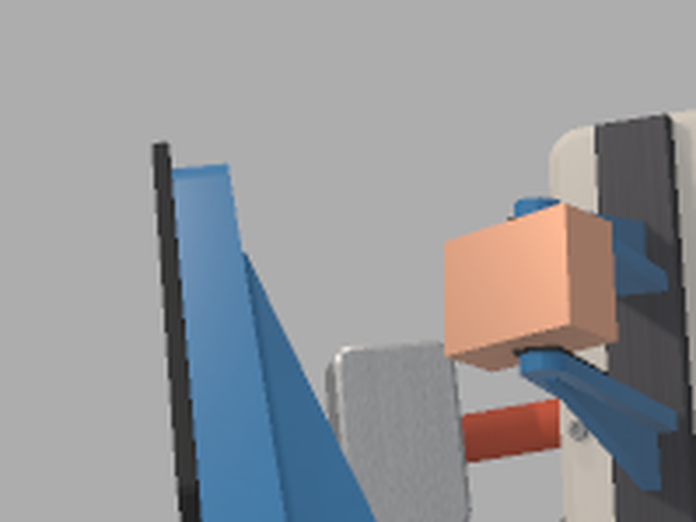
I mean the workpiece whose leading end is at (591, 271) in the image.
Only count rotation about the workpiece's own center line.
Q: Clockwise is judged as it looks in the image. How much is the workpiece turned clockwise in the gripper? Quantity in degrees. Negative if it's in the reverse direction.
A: 4
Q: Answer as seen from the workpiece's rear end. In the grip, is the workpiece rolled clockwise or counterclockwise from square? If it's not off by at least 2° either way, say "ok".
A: counterclockwise
